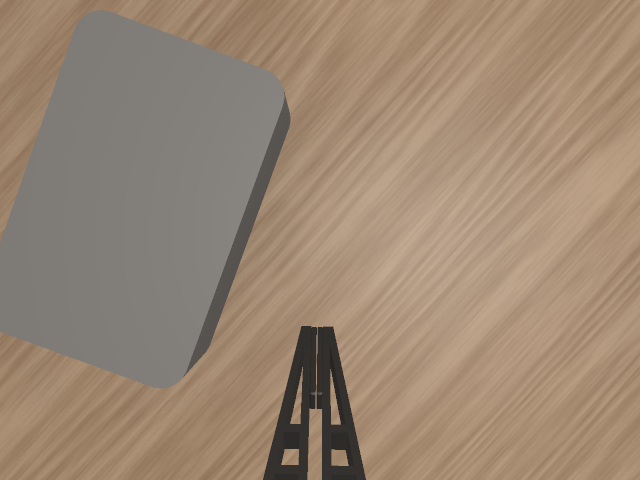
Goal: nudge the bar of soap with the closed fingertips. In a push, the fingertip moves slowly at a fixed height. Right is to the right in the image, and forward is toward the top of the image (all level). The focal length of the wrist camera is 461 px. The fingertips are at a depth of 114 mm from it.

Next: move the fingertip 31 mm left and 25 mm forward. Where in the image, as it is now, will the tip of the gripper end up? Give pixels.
(190, 234)

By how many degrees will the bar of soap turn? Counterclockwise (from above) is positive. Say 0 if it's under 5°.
0

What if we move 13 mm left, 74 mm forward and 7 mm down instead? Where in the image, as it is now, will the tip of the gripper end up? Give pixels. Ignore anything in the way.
(264, 42)

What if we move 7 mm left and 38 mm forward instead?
(289, 181)
